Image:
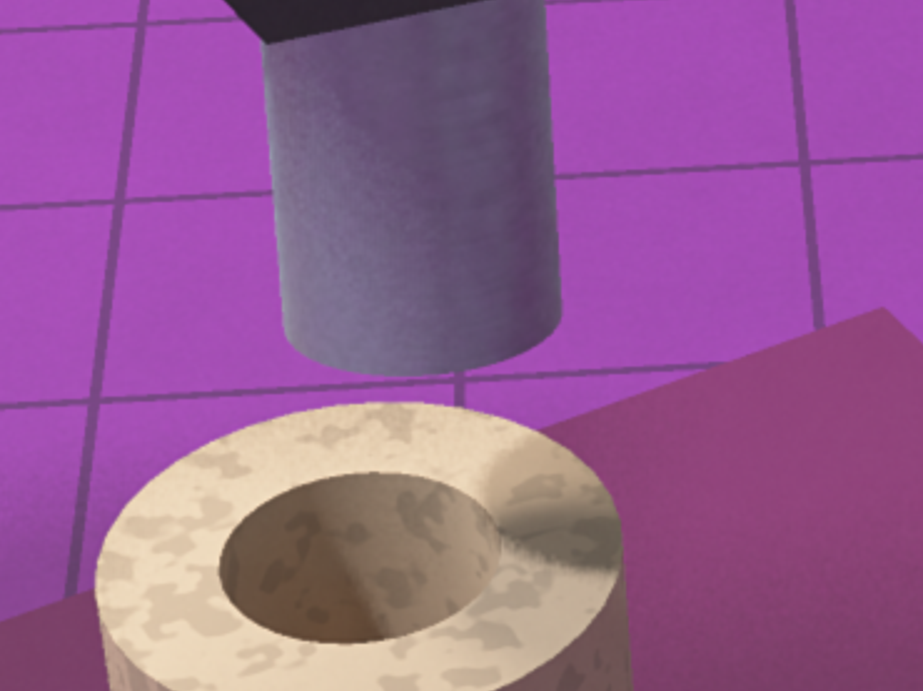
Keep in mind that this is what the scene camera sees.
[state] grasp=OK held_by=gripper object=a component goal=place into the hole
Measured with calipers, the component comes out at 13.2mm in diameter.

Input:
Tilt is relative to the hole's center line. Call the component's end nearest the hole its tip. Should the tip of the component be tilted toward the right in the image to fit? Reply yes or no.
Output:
yes
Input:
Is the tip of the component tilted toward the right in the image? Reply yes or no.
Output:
no
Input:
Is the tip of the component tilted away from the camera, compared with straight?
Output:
No
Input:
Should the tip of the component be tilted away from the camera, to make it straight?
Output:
Yes
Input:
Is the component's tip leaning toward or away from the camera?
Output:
It's leaning toward the camera.
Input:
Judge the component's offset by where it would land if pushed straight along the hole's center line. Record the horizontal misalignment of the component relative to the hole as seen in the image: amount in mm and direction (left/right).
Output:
4.2 mm right
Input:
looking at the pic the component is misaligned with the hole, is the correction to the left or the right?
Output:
to the left
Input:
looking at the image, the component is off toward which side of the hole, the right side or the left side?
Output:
the right side
